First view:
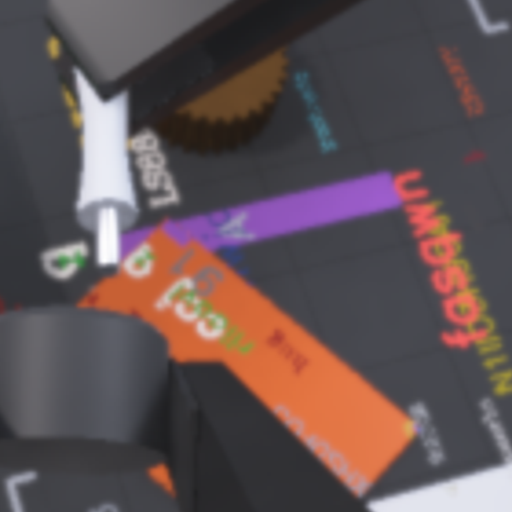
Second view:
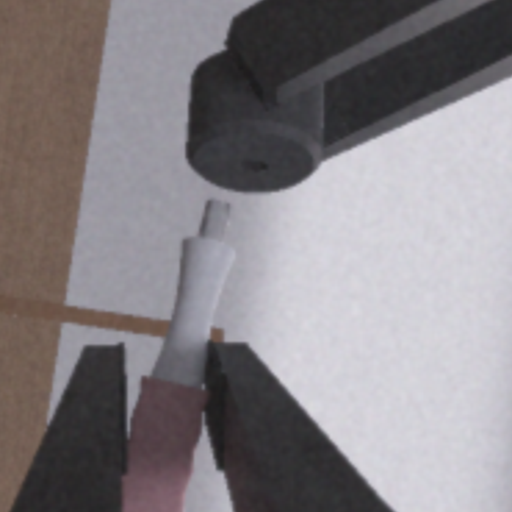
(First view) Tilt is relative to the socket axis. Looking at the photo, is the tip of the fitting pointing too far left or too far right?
It's pointing too far right.
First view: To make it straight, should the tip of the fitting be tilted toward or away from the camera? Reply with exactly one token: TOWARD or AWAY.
AWAY
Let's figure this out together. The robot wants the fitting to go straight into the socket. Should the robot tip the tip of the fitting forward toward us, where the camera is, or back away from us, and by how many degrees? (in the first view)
Back away from us, 9 degrees.
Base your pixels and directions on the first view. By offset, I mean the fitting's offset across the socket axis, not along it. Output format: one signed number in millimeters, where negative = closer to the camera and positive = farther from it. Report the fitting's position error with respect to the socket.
5.7
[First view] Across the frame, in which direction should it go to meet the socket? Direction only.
left
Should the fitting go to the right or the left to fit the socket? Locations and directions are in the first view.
It should go to the left.
